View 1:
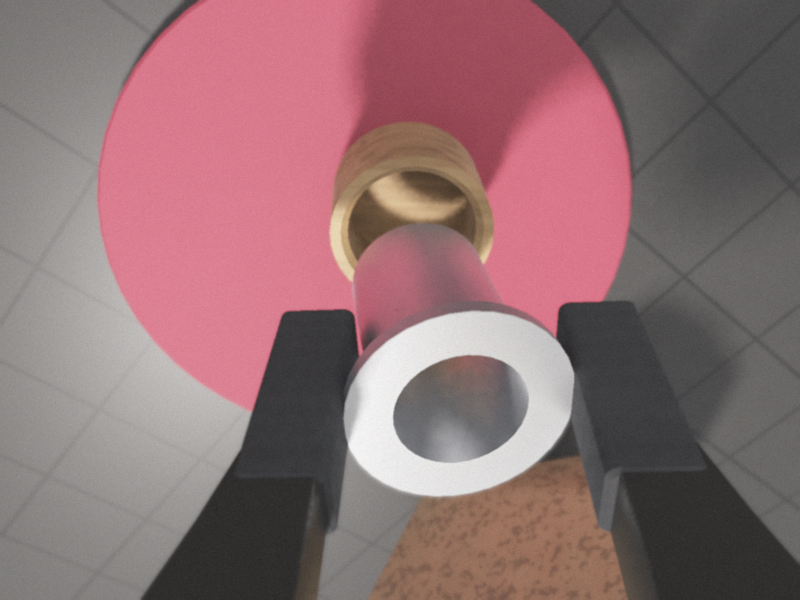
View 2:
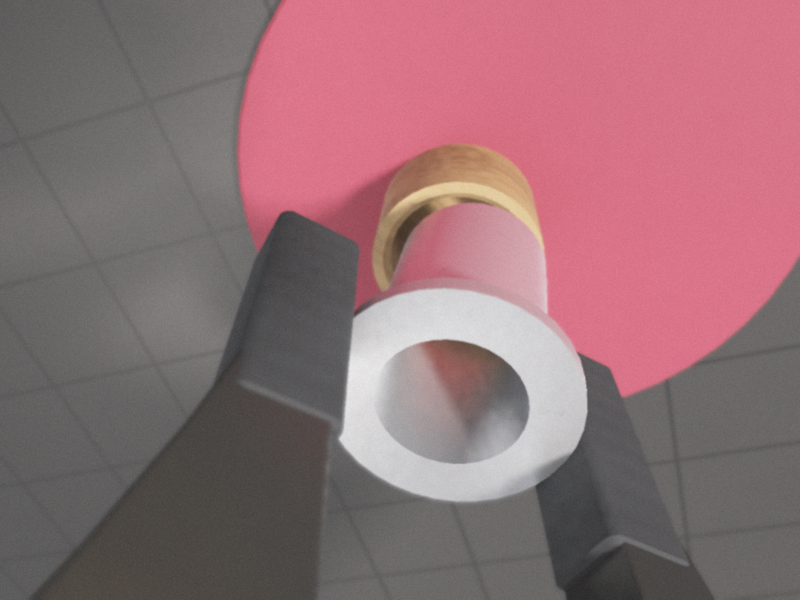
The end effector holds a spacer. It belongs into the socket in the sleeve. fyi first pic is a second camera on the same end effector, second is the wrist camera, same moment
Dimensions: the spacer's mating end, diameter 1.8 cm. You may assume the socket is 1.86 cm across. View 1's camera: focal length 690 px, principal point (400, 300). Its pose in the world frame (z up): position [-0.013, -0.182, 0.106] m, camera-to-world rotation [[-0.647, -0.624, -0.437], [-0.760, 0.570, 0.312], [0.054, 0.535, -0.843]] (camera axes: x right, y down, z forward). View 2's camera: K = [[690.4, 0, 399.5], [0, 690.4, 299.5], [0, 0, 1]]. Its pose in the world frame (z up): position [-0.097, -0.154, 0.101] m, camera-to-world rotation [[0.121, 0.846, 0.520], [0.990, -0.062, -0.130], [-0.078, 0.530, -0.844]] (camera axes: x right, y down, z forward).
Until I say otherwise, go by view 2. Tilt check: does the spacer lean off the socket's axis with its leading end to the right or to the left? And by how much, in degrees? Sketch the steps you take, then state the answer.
Leading end at (472, 270)
20 mm back along its center line: (457, 362)
If it were straight, that would be at (474, 368)
The difference has a component of 17.0 px to the left
At about 10.01 px/mm, that's 17.0 / 10.01 = 1.7 mm
Its tail end leans asin(1.7 / 20) = 5° that way, so its leading end points to the right
Final answer: Right, 5°
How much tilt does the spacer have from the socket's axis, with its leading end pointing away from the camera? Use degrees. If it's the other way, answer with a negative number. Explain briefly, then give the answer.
If it were straight, the spacer would be seen about 30° from end-on
It's seen about 28° from end-on
Its tail end leans 30 - 28 = 2° nearer to the camera, so its leading end points further from the camera
Final answer: 2
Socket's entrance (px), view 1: (412, 234)
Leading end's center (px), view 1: (418, 283)
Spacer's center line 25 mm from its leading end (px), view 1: (457, 400)
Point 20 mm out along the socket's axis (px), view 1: (424, 311)
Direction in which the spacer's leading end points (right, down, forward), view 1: [-0.14, -0.51, 0.85]
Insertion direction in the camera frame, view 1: [-0.05, -0.53, 0.84]
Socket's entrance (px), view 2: (457, 262)
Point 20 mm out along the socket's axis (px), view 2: (456, 348)
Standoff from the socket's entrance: 7.6 mm
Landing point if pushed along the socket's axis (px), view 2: (471, 242)
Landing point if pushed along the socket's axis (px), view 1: (414, 256)
